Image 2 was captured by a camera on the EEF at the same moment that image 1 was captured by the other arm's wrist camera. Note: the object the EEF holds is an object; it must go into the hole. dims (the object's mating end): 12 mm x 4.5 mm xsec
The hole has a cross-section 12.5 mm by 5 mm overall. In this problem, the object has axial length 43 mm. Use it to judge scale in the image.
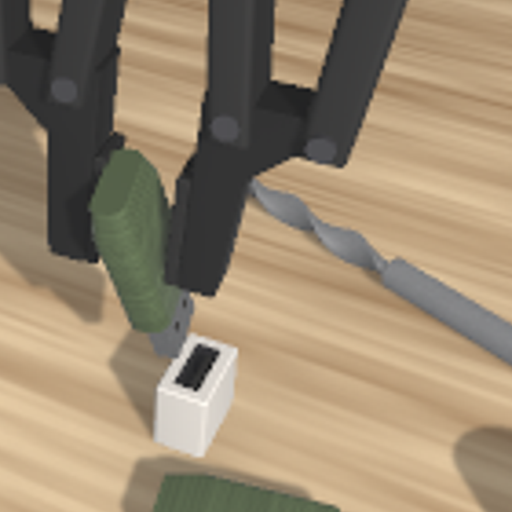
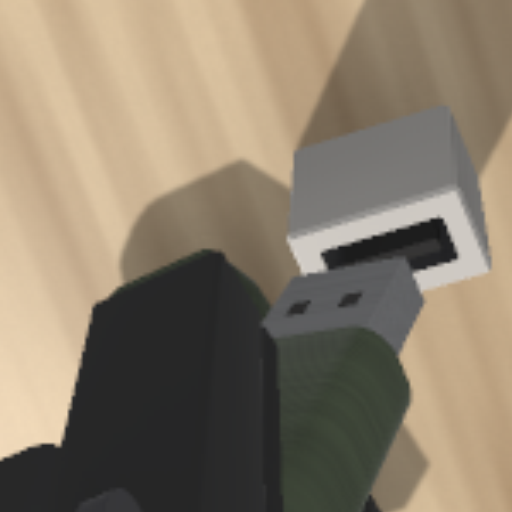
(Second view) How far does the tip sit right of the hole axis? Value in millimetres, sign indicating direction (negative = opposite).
-3

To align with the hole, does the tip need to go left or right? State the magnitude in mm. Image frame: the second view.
Right, 3 mm
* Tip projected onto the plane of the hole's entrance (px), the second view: (357, 225)
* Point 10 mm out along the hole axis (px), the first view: (200, 326)

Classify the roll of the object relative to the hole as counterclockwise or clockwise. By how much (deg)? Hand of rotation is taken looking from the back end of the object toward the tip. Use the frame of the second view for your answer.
Counterclockwise, 5 degrees

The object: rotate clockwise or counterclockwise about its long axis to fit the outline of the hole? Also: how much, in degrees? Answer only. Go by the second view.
Clockwise, 5 degrees
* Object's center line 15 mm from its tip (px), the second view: (292, 402)
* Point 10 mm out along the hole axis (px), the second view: (392, 331)
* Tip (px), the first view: (176, 331)

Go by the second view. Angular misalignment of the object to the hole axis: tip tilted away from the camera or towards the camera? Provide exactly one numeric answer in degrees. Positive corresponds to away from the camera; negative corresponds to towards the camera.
4
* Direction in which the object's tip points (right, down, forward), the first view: [0.32, 0.68, 0.66]
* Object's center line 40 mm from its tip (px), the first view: (121, 192)
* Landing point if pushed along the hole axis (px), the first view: (174, 365)
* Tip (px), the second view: (357, 288)

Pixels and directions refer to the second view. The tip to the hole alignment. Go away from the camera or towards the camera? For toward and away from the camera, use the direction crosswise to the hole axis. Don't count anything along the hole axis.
Away

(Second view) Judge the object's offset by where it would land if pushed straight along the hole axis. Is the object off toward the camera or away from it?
toward

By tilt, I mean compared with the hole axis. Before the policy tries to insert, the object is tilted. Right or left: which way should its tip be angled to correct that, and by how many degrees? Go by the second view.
Left, 20 degrees

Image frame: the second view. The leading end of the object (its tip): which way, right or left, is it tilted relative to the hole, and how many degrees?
Right, 20°
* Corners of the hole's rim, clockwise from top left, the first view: (197, 343), (221, 350), (198, 391), (172, 383)
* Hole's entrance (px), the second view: (389, 255)
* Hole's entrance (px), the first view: (197, 366)
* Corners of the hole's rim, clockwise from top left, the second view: (319, 252), (442, 215), (460, 259), (338, 294)

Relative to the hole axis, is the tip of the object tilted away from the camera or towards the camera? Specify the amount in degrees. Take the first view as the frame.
Away, 14 degrees

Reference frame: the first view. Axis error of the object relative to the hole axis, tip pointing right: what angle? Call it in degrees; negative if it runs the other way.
15
